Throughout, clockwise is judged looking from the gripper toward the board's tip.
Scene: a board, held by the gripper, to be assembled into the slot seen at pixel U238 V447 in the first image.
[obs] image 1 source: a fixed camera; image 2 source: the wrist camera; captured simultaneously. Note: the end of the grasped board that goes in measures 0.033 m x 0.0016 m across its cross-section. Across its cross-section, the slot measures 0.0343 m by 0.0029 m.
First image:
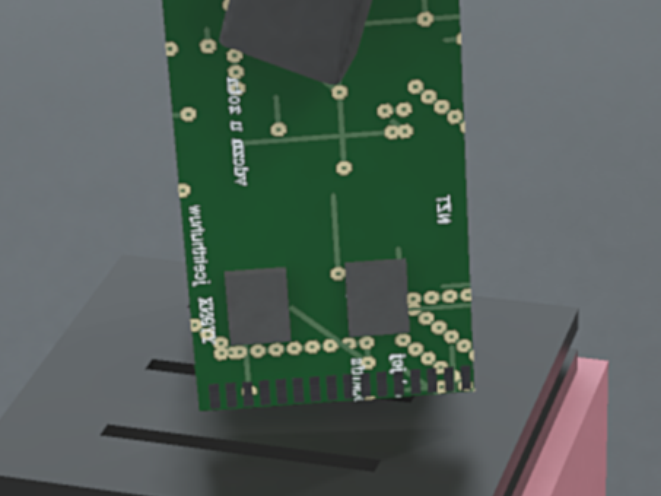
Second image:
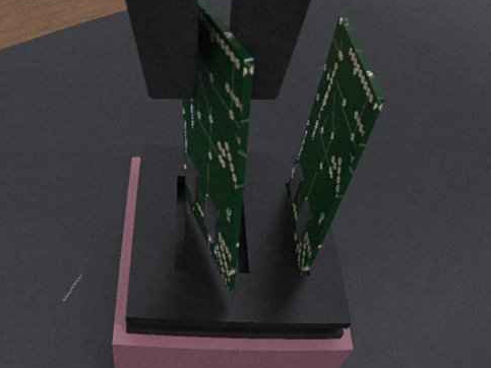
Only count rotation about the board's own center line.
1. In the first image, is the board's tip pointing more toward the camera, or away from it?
away
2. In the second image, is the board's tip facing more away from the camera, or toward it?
away
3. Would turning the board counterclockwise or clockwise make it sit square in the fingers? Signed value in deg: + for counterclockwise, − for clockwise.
-18.9
